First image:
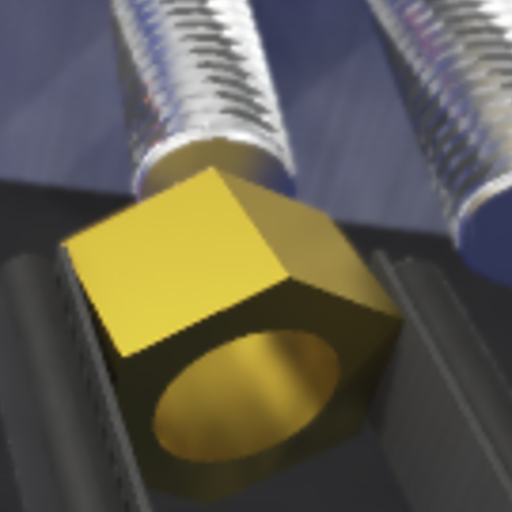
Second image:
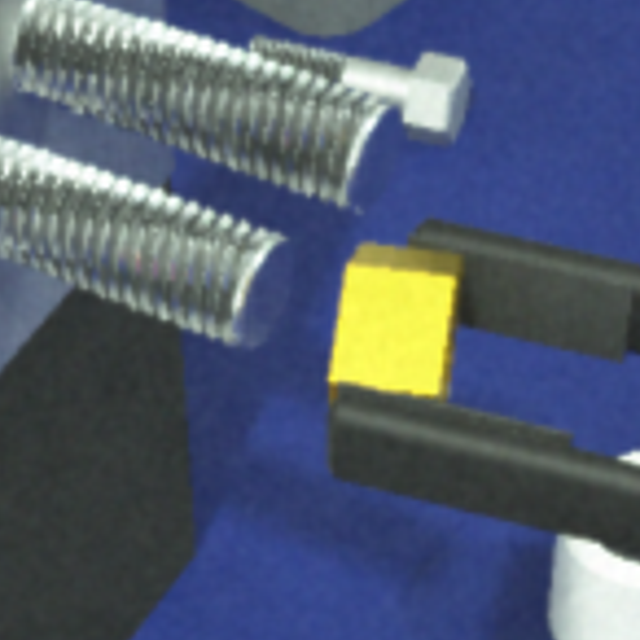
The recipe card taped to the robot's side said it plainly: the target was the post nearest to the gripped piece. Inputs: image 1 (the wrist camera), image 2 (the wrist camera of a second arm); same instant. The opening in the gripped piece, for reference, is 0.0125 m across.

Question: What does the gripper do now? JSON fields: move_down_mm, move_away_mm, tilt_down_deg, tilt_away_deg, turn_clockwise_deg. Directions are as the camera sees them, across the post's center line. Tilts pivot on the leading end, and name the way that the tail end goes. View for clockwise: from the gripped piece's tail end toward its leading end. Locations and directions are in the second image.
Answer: {"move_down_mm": -2.7, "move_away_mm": 3.2, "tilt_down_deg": 13, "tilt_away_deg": -15, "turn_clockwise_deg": 0}
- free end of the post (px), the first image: (215, 193)
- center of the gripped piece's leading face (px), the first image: (176, 283)
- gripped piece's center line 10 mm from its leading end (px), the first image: (245, 395)
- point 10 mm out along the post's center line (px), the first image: (234, 287)
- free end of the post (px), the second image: (267, 295)
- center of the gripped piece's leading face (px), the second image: (342, 353)
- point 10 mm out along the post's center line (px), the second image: (355, 328)
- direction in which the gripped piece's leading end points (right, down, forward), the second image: [-0.98, -0.14, 0.10]
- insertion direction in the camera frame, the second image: [-0.87, -0.40, 0.29]
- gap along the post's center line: 10.8 mm
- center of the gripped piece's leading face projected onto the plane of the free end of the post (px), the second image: (246, 316)
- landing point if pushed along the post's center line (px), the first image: (160, 181)

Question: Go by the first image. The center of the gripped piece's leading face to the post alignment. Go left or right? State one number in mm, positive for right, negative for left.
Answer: 3.8

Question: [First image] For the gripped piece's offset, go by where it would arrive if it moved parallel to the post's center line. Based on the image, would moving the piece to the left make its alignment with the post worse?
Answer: Yes
